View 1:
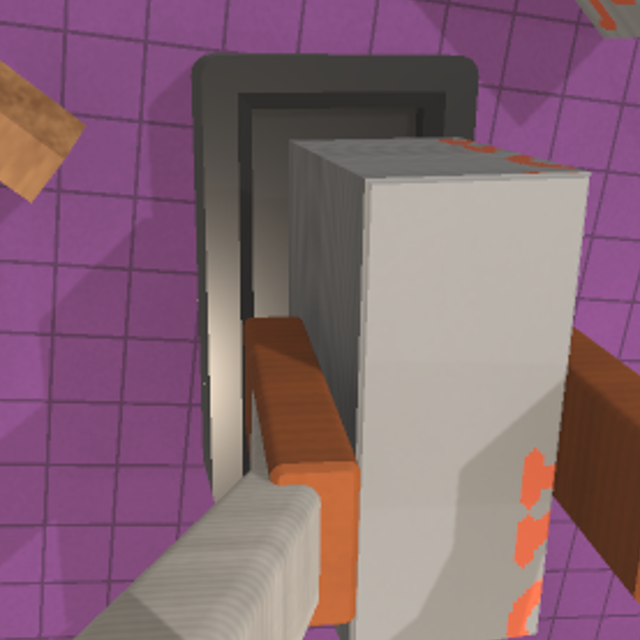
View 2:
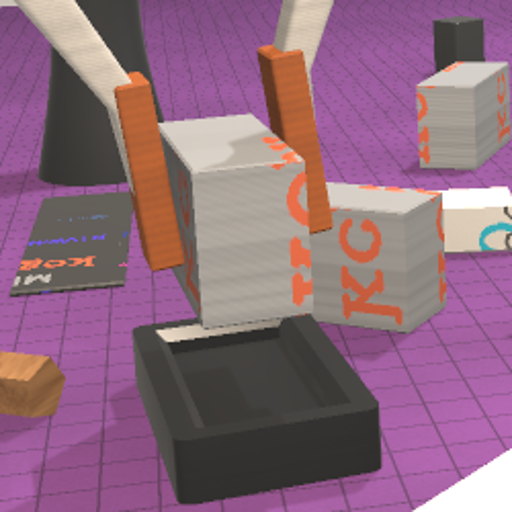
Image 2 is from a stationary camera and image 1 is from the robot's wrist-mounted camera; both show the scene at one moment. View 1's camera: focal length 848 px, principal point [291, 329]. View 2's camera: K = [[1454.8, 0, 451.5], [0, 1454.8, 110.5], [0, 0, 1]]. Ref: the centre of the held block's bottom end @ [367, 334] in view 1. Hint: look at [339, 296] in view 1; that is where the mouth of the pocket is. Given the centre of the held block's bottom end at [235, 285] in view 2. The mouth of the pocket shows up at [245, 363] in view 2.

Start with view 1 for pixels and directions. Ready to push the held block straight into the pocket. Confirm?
Yes. It's lined up and straight, so guide it straight in.
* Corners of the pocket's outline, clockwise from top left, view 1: [254, 110], [429, 108], [410, 451], [257, 467]
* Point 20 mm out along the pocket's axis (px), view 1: [391, 349]
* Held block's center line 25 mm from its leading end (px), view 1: [457, 430]
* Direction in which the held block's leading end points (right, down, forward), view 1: [-0.22, -0.31, 0.92]
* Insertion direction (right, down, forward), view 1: [-0.22, -0.31, 0.92]
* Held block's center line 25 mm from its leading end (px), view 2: [225, 146]
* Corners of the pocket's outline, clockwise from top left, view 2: [166, 332], [278, 316], [337, 400], [206, 421]
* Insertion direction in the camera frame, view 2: [0.04, 0.98, 0.19]
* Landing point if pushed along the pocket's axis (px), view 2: [240, 365]
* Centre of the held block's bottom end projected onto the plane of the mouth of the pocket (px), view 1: [332, 297]
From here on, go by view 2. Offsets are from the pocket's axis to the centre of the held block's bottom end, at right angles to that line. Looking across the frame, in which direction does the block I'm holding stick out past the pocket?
To the left.
